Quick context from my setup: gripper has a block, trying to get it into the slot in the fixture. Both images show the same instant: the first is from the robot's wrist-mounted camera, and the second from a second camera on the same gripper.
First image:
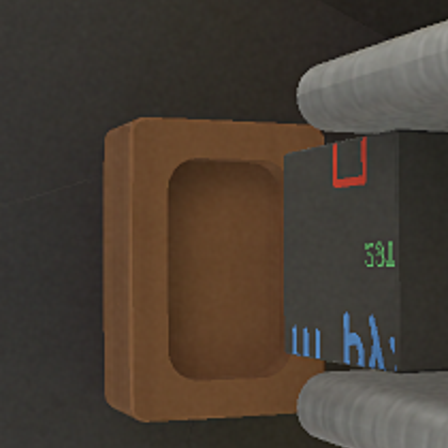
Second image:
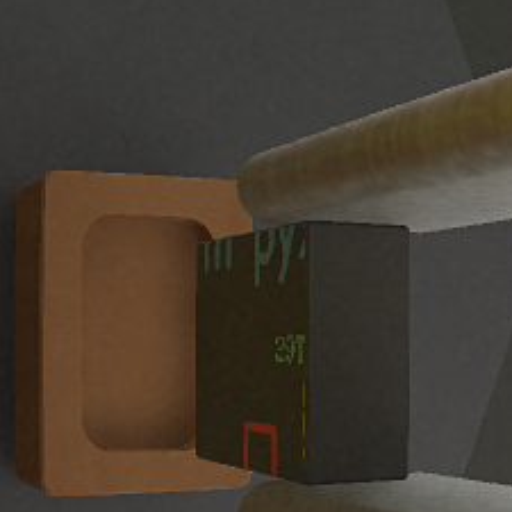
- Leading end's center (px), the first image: [324, 253]
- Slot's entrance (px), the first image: [231, 269]
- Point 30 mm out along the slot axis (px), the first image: [329, 272]
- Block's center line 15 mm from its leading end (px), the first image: [392, 252]
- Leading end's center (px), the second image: [240, 350]
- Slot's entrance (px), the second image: [149, 333]
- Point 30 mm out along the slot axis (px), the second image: [250, 329]
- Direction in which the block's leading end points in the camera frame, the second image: [-0.44, -0.01, 0.90]
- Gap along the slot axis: 28 mm
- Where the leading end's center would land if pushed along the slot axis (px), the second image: [147, 350]
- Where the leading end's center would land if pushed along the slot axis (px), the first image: [232, 253]
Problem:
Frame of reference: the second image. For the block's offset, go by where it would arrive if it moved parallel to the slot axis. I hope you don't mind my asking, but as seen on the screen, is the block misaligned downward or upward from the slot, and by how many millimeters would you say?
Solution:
Downward, 2 mm
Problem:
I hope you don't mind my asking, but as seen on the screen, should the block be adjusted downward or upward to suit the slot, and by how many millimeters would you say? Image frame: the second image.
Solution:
Upward, 2 mm
